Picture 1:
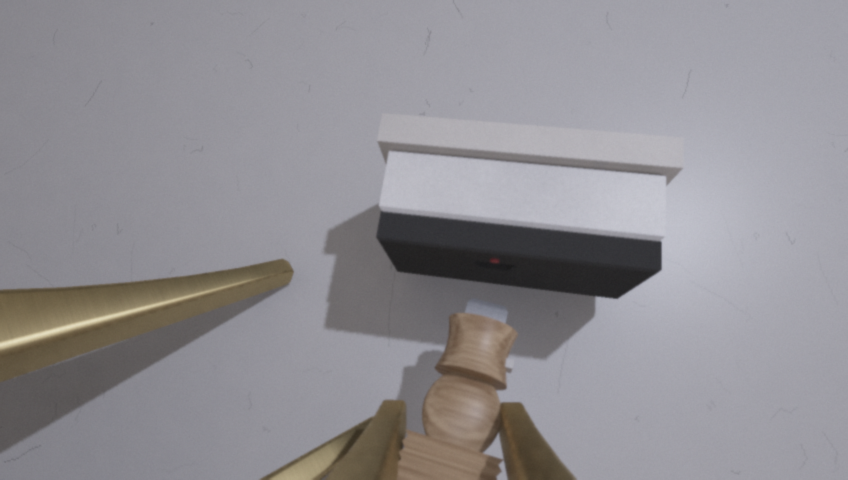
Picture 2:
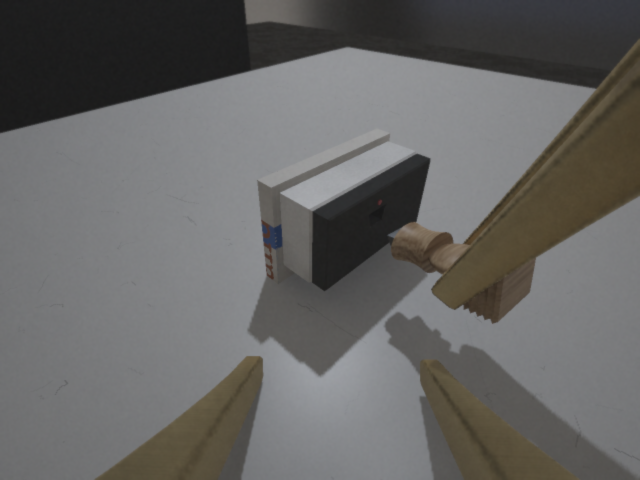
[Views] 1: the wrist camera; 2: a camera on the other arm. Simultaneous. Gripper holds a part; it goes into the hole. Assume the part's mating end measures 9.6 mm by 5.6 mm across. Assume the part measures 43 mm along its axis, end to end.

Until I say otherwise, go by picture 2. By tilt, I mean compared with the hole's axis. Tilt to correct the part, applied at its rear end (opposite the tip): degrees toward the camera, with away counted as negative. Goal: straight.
-14°

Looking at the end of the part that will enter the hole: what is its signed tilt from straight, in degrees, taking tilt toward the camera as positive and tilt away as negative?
-14°

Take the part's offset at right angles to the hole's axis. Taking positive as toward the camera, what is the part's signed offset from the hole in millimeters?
-3 mm

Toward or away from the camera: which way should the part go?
Toward the camera

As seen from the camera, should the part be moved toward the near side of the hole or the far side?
near

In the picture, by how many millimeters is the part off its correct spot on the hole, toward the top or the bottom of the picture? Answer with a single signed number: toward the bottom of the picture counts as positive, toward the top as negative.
+4 mm

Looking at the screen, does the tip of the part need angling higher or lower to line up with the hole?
Higher

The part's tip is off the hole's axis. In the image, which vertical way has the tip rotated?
Down
